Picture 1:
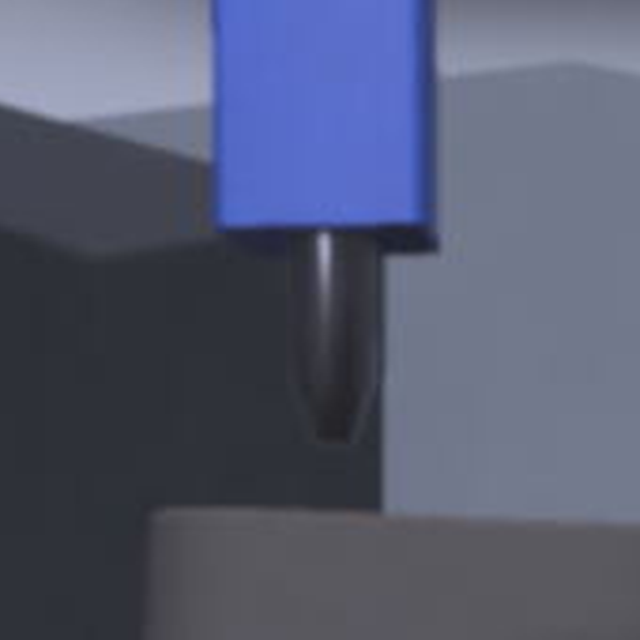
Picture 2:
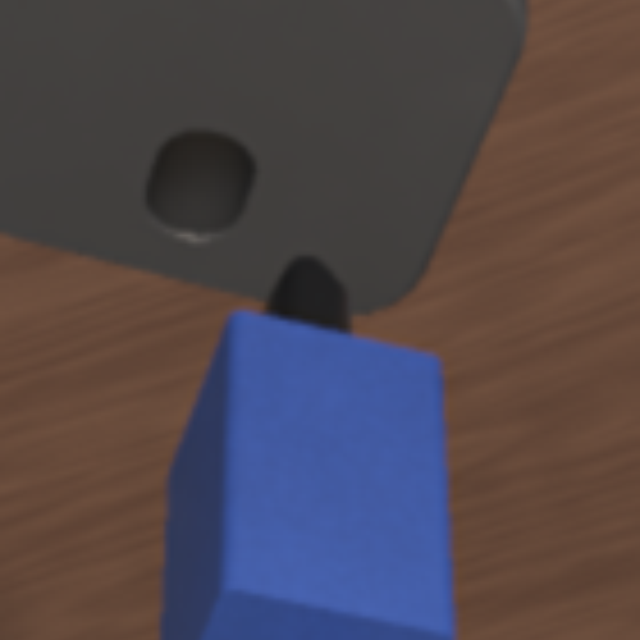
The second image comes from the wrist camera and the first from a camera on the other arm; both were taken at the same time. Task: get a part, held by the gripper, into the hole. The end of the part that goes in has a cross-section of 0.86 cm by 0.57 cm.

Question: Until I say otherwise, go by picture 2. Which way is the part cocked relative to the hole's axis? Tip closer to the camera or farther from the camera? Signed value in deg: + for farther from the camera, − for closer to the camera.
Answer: 2.8
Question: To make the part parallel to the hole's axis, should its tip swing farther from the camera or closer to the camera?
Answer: Closer
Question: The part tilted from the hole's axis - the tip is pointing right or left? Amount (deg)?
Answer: Left, 3.3 degrees
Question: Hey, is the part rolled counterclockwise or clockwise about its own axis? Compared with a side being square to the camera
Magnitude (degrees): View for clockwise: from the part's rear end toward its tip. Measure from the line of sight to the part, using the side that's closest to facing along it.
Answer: Clockwise, 17.0 degrees
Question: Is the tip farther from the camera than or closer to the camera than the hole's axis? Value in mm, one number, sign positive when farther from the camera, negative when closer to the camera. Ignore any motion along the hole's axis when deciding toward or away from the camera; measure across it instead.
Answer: 1.3
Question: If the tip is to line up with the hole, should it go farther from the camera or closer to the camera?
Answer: Closer
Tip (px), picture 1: (334, 444)
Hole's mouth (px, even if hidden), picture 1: (442, 544)
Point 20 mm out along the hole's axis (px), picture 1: (454, 259)
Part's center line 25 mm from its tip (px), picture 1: (329, 84)
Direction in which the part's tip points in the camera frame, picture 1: [0.01, 1.00, 0.02]
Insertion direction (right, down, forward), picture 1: [-0.04, 1.00, -0.03]
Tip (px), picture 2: (303, 278)
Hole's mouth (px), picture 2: (199, 185)
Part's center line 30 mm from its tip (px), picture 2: (302, 599)
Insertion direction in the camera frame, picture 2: [0.04, -0.72, 0.69]
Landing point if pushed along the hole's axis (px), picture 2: (309, 213)
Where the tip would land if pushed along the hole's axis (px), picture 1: (330, 540)
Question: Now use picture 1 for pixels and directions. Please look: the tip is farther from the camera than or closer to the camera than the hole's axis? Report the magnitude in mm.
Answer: Farther, 0.5 mm
